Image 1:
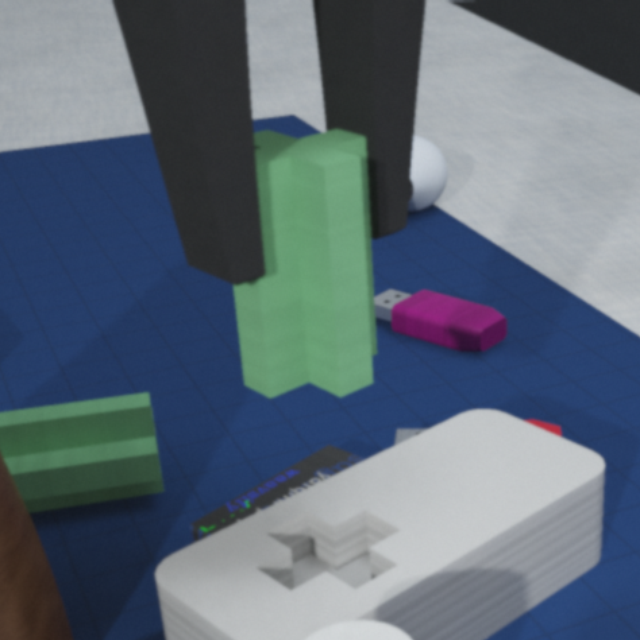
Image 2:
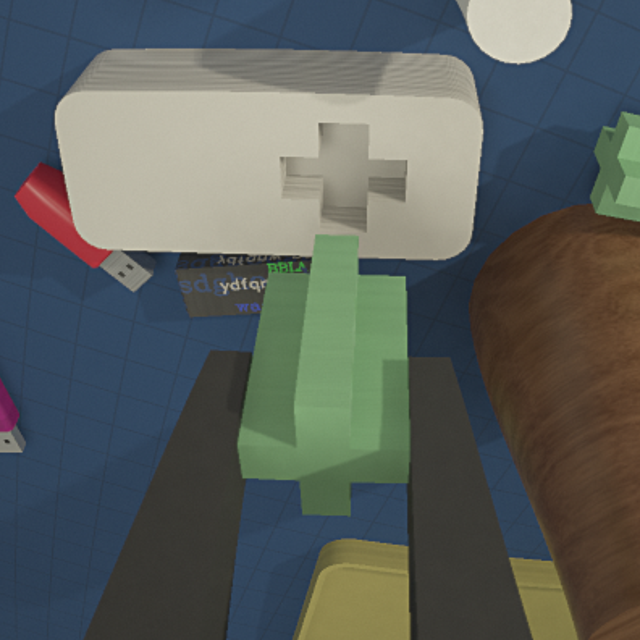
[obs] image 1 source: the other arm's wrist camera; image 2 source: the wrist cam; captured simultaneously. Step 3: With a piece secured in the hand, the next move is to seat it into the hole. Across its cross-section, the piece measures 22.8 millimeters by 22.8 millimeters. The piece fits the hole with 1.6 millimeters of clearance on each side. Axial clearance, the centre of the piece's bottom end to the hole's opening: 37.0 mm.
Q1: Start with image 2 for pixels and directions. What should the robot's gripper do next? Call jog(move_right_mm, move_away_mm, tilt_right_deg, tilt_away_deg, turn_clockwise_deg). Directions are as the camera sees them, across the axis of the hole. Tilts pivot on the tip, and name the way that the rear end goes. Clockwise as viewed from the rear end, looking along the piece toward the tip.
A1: jog(-0.8, 0.5, 0, 0, 0)
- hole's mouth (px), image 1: [330, 548]
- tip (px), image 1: [312, 368]
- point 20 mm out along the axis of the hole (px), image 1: [322, 453]
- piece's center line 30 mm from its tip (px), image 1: [298, 196]
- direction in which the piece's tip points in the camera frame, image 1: [0.00, 0.88, 0.47]
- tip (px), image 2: [337, 290]
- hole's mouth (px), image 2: [343, 179]
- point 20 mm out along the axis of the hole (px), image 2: [337, 235]
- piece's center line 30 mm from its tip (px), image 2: [326, 422]
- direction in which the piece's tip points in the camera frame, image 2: [-0.04, -0.58, 0.82]
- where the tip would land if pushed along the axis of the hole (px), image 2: [347, 178]
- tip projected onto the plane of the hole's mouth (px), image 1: [328, 551]
